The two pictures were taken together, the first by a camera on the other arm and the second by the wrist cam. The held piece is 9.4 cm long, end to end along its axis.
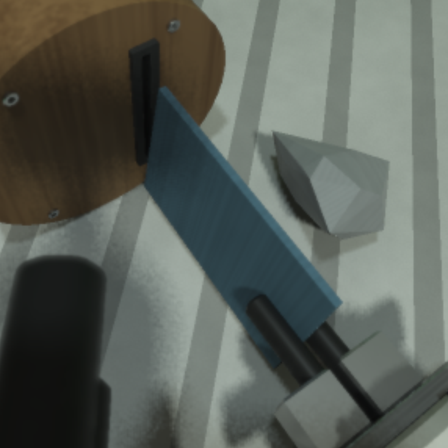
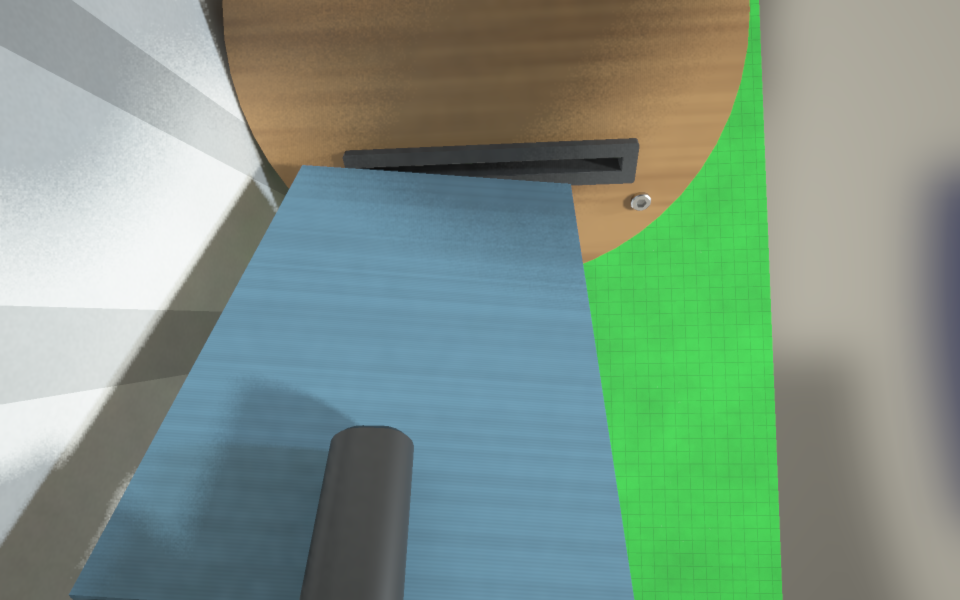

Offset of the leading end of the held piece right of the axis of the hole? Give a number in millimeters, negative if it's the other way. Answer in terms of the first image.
-5.2

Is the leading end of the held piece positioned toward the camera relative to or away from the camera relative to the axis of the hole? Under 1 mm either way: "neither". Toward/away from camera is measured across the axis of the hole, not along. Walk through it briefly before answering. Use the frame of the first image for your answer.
The first image: leading end at (153, 141), hole at (147, 113)
The second image: leading end at (437, 179), hole at (489, 169)
Let g be the gap along the axis, d the offset away from the first image's camera, and s the offset to the right in the first image
s ≈ -5.2 mm
In the first image it looks 10.5 mm out along the axis: 0.85 g + 0.52 d + 0.01 s = 10.5
In the second image it looks -12.3 mm across the axis (right is positive): -0.9 d + 0.44 s = -12.3
Solving: g = 5.6 mm, d = 11.1 mm
So: away

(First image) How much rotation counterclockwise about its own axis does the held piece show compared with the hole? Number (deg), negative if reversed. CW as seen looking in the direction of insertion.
-7
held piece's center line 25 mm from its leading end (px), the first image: (187, 187)
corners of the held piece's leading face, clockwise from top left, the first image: (158, 88), (165, 85), (149, 183), (143, 186)
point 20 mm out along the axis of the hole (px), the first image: (175, 149)
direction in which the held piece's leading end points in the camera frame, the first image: [-0.54, -0.73, 0.42]
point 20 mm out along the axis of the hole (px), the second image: (486, 216)
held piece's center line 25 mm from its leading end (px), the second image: (425, 243)
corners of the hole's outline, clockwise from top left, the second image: (359, 168), (622, 157), (621, 170), (362, 180)
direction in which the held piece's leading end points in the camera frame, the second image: [0.04, -0.69, 0.73]
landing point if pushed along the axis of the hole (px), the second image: (439, 167)
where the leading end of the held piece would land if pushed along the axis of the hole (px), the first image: (146, 132)

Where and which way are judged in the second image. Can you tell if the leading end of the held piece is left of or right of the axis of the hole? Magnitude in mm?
left, 12.2 mm

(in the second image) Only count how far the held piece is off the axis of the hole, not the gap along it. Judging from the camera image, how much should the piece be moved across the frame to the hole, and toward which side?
12.2 mm toward the right
